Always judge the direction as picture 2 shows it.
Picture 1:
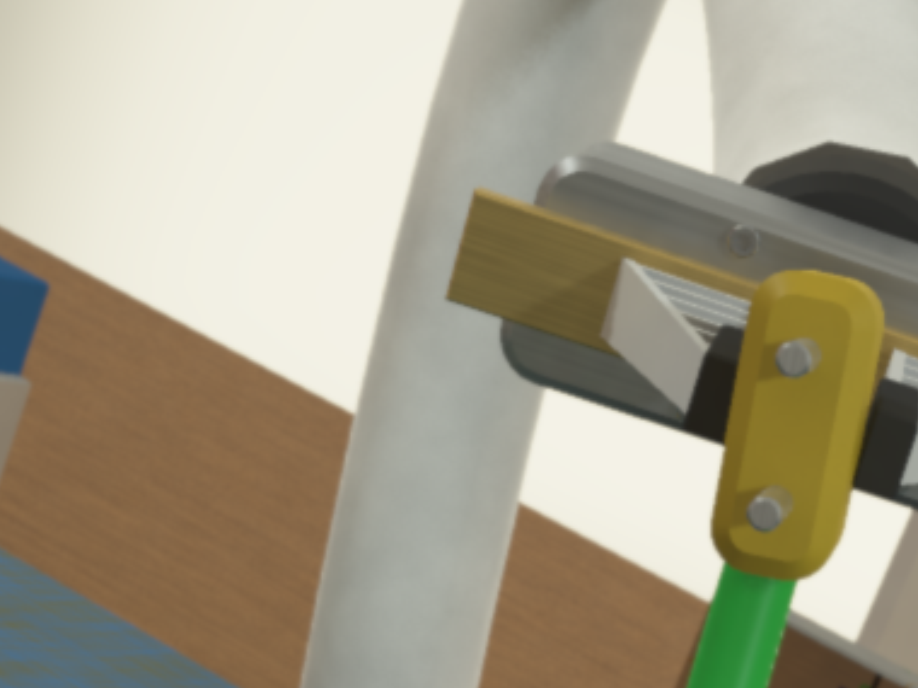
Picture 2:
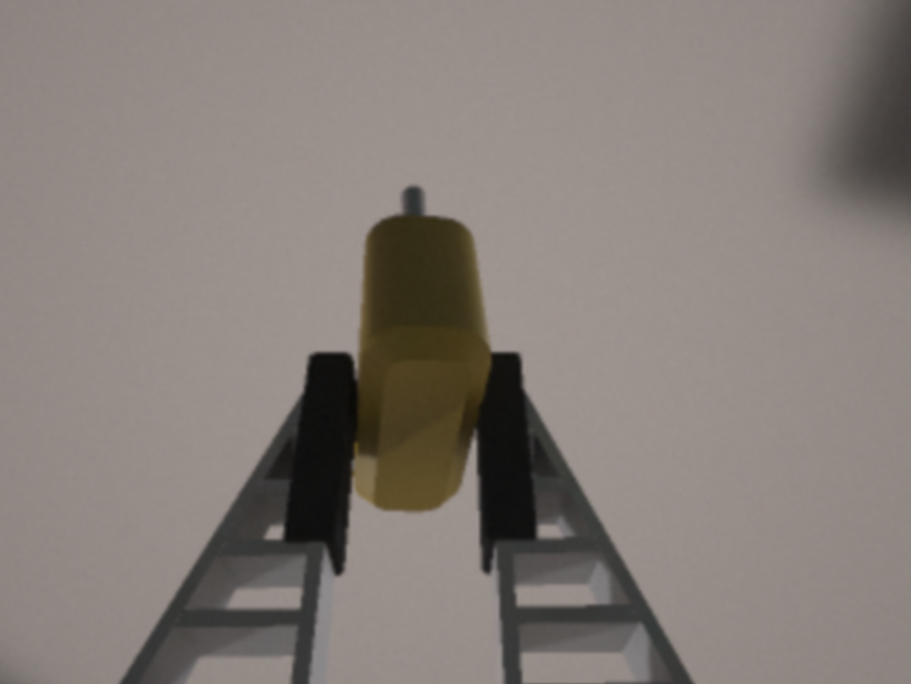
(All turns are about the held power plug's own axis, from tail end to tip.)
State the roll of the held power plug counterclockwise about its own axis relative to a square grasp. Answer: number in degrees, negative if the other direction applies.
-7

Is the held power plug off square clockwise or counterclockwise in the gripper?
Clockwise
